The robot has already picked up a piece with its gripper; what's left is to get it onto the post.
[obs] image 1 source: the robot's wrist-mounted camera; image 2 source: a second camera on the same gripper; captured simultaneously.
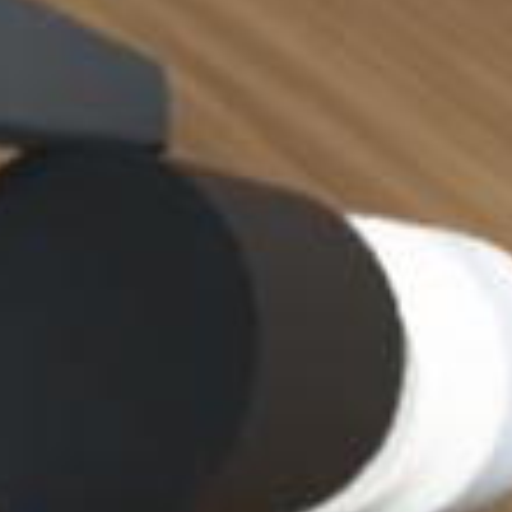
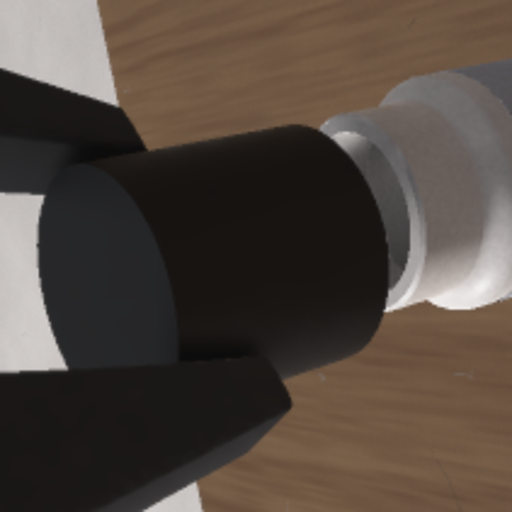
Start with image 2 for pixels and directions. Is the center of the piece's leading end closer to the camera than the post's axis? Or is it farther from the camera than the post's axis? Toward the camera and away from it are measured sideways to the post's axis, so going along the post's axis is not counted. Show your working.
Image 2: leading end at (311, 243), post at (357, 214)
Image 1: leading end at (248, 354), post at (290, 382)
Let g be the gap along the axis, d the offset away from image 2's camera, and s the offset downward in image 2
s ≈ 1.9 mm
In image 2 it looks 6.1 mm out along the axis: 0.82 g + 0.57 d = 6.1
In image 1 it looks 3.2 mm out along the axis: 0.36 g - 0.77 d - 0.52 s = 3.2
Solving: g = 8.5 mm, d = -1.5 mm
Answer: closer

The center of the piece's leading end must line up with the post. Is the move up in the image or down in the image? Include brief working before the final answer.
Leading end at (311, 243), post at (357, 214)
Gap along the axis ≈ 8.5 mm
Pushed straight on, it lands at (368, 228)
Its miss has a component of 15.9 px down in the image
Scale that way ≈ 8.26 px/mm
Offset = 15.9 / 8.26 = 1.9 mm
Answer: up

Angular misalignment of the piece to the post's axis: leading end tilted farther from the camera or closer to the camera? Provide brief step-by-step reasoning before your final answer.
If it were straight, the piece would be seen about 58° from end-on
It's seen about 54° from end-on
Its tail end leans 58 - 54 = 4° closer to the camera, so its leading end points farther from the camera
Answer: farther
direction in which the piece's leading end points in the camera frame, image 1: [0.34, 0.05, 0.94]
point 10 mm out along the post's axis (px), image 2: (290, 231)
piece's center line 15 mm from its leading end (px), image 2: (204, 271)
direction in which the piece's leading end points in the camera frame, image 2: [0.74, -0.21, 0.64]
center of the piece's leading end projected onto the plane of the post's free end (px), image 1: (286, 354)

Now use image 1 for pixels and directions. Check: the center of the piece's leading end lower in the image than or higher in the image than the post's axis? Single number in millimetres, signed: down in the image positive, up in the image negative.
-2.4
